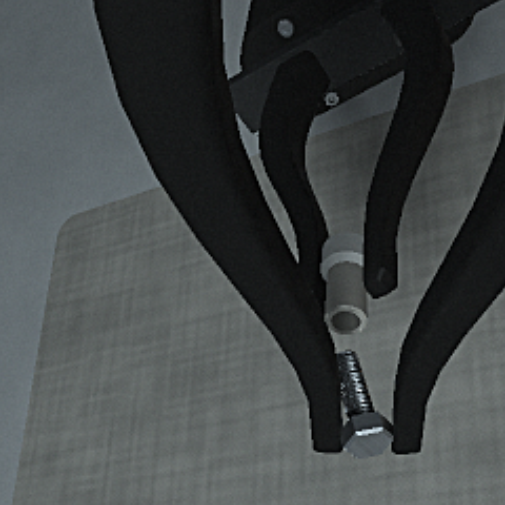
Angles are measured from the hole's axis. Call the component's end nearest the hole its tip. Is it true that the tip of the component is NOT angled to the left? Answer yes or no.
no
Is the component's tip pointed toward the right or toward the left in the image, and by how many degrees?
Toward the left, 14.0°
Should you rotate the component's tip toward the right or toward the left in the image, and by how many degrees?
Toward the right, 14.0°
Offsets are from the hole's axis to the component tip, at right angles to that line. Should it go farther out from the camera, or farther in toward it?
Farther in toward the camera, 1.7 mm.
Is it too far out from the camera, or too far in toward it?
Too far out from the camera, 1.7 mm.
